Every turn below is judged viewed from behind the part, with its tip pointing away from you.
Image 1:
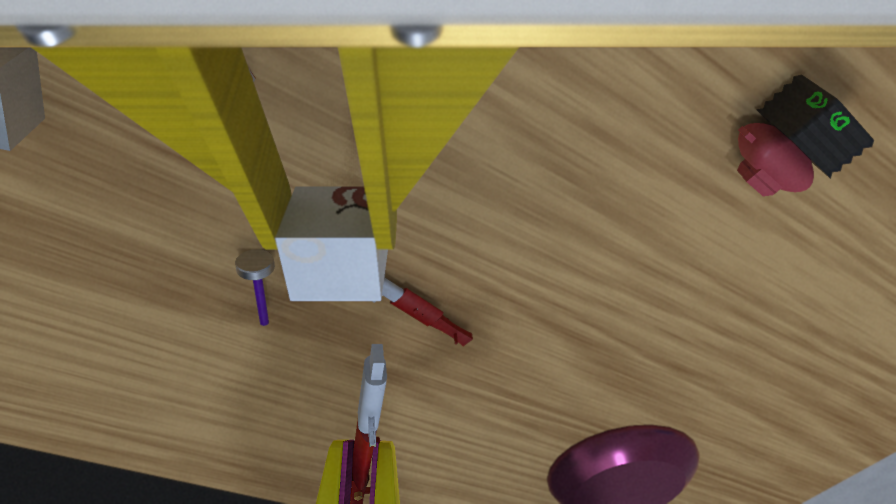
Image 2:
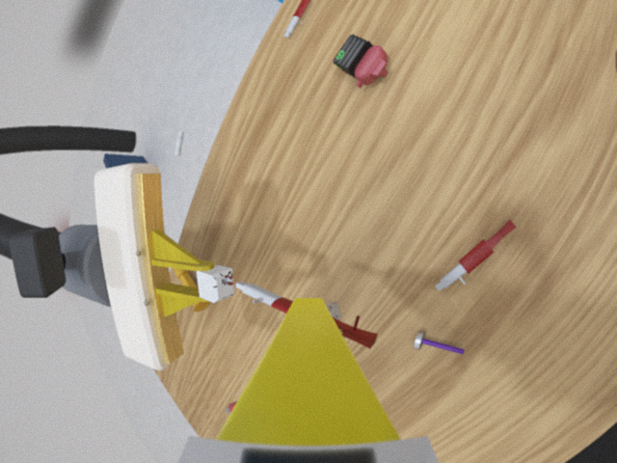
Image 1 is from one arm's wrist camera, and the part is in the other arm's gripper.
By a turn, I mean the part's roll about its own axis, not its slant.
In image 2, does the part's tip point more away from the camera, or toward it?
Away
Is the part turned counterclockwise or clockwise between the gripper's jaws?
Clockwise
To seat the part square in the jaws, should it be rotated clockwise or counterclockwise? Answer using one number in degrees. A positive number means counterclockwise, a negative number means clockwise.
9
